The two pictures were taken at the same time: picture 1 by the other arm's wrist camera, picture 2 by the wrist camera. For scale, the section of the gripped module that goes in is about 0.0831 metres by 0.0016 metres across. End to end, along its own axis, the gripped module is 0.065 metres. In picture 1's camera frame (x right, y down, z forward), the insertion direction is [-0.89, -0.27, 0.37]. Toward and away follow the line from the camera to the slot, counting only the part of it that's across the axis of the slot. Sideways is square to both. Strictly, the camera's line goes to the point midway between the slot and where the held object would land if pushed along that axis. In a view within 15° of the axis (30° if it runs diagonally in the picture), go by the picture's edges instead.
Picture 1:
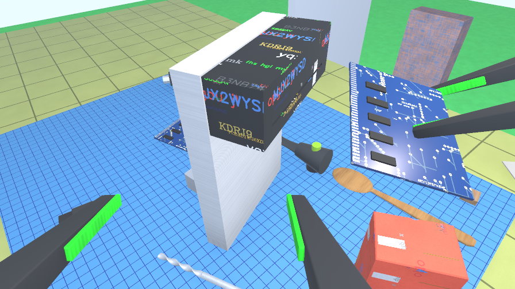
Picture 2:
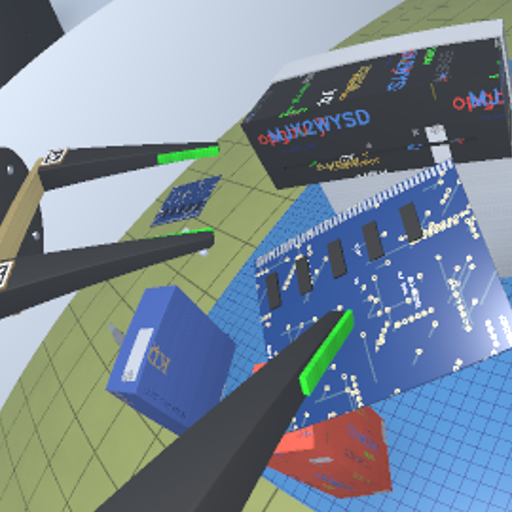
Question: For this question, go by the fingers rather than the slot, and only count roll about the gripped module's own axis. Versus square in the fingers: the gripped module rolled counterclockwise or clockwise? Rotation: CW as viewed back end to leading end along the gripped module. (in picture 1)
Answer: counterclockwise
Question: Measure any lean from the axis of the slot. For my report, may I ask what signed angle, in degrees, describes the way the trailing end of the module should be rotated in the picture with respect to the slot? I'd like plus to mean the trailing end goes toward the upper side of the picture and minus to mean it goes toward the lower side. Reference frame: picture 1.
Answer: +5°
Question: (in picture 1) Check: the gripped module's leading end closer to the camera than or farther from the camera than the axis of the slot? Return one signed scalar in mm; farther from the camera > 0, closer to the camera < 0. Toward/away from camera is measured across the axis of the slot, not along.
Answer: -3
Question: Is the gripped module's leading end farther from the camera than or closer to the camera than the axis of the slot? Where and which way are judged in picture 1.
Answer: closer
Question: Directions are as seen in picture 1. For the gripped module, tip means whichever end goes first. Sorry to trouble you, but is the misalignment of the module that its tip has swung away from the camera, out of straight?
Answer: No
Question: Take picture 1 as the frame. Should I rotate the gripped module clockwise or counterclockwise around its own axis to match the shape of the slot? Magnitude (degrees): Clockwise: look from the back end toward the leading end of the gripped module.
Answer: 8° clockwise
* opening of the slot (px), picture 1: (300, 89)
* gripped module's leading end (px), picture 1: (350, 105)
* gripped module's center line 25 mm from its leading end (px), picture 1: (390, 118)
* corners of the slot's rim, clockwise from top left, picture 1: (321, 63), (321, 65), (273, 125), (273, 122)
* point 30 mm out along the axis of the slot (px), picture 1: (349, 100)
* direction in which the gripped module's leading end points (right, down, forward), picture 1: [-0.96, -0.28, -0.06]
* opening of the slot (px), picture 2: (372, 153)
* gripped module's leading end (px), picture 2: (343, 212)
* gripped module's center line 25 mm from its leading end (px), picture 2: (358, 275)
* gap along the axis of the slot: 31 mm
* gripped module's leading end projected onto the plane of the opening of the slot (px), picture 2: (364, 156)
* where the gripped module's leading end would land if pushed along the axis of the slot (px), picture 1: (298, 93)
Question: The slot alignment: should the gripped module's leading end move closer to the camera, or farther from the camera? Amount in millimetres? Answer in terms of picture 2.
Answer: 3 mm closer
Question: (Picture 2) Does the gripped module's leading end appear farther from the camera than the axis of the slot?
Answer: yes
